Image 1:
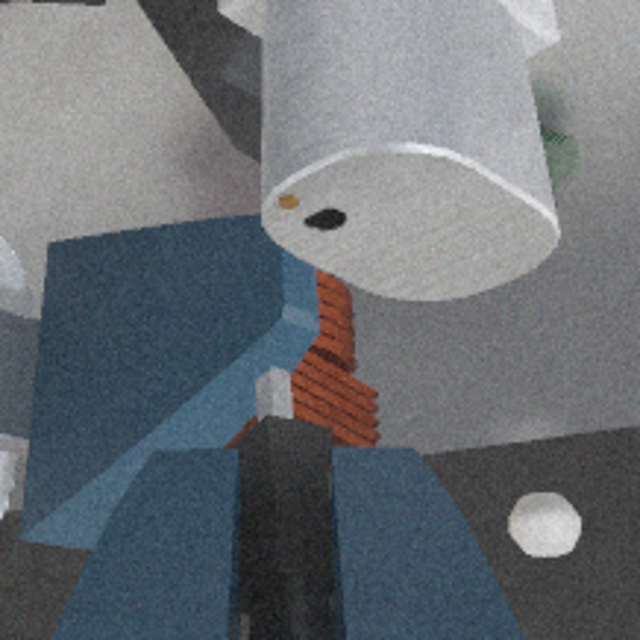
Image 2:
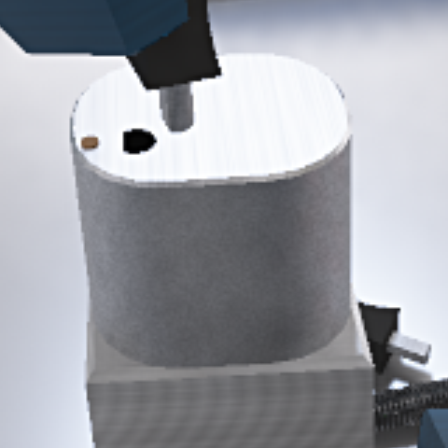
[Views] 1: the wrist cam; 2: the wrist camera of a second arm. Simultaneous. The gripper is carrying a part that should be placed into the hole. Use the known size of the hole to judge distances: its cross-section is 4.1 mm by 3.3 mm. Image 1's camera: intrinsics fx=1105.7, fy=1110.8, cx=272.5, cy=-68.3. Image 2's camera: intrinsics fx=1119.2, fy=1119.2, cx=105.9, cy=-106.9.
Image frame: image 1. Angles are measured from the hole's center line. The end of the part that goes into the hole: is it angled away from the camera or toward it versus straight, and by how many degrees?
Away from the camera, 4°

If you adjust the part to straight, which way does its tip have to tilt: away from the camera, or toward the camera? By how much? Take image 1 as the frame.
Toward the camera, 4 degrees

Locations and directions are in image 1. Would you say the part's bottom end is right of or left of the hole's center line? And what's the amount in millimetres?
Left, 5.5 mm

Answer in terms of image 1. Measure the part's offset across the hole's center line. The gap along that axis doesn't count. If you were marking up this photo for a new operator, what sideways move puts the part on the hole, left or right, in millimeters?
Right, 5.5 mm

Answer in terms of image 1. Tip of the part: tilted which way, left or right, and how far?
4° to the left

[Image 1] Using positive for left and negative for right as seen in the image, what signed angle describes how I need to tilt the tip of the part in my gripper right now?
-4°

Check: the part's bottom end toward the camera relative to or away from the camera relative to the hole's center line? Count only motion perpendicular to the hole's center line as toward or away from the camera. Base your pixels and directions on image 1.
Away

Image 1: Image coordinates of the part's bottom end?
(271, 376)

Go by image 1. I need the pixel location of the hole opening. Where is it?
(324, 219)

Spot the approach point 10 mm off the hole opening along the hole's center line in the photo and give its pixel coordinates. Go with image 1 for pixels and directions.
(328, 317)

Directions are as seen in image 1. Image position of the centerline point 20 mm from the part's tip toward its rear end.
(288, 600)

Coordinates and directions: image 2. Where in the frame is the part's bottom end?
(175, 123)

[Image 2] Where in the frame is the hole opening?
(135, 141)

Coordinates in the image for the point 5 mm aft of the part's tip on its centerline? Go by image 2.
(171, 76)

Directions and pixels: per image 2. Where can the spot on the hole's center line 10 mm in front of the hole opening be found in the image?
(128, 63)

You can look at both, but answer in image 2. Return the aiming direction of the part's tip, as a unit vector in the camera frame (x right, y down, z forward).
[0.09, 0.95, 0.31]

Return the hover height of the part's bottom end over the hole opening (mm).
10.6 mm

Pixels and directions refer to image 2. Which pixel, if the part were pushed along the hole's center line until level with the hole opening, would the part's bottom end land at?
(182, 211)

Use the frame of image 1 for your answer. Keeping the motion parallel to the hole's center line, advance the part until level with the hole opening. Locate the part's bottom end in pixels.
(271, 276)
